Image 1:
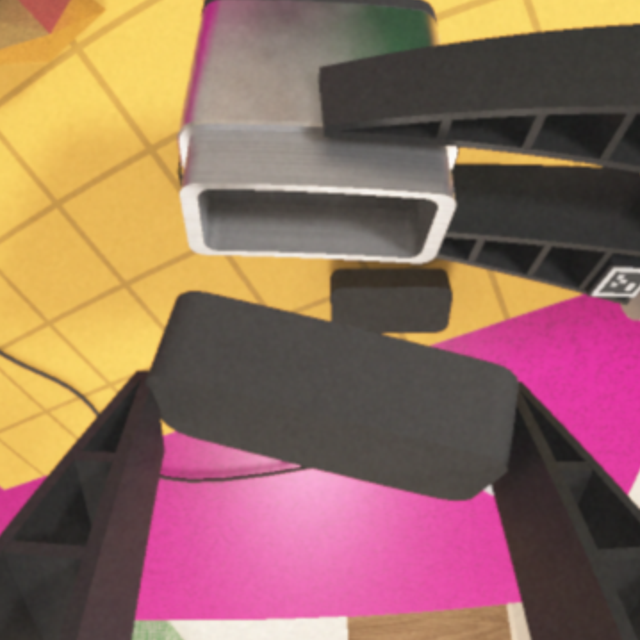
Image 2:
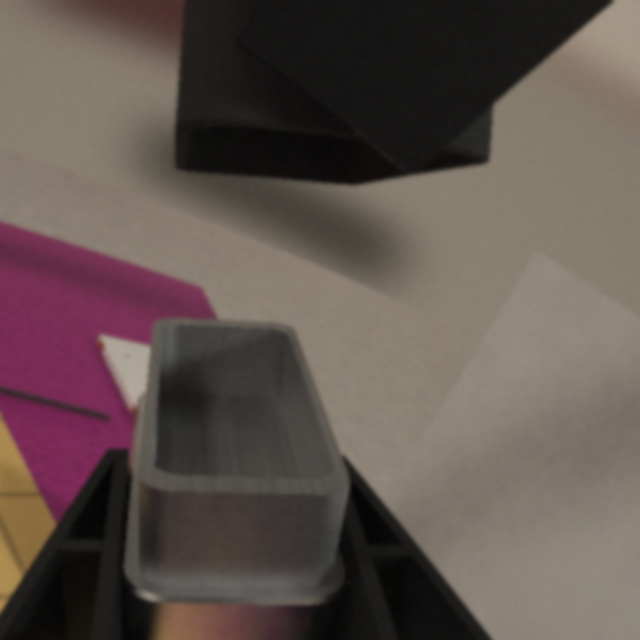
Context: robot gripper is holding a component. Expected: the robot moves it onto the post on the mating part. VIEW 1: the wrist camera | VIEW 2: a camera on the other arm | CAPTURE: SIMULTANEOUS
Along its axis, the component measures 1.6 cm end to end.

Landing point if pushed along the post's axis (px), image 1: [339, 211]
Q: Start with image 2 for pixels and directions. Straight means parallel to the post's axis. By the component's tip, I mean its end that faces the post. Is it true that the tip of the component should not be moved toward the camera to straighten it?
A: Yes
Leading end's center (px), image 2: [294, 163]
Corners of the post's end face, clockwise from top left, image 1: [177, 183], [459, 196], [432, 263], [190, 254]
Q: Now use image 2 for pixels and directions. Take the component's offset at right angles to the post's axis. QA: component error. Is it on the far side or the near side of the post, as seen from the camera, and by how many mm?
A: Near side, 3.6 mm
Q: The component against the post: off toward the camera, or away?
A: toward the camera
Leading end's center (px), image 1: [341, 364]
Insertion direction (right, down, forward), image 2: [-0.06, 0.84, 0.54]
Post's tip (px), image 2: [233, 386]
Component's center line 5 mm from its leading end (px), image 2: [297, 124]
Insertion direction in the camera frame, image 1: [0.00, -0.93, 0.36]
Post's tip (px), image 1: [316, 224]
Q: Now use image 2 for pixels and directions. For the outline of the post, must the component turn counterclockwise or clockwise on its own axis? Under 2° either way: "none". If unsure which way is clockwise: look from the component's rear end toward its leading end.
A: none
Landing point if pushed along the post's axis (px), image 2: [270, 401]
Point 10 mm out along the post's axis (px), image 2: [238, 321]
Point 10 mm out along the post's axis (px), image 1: [316, 265]
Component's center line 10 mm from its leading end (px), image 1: [328, 416]
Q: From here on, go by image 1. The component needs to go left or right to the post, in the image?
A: Left
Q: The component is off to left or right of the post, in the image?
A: Right
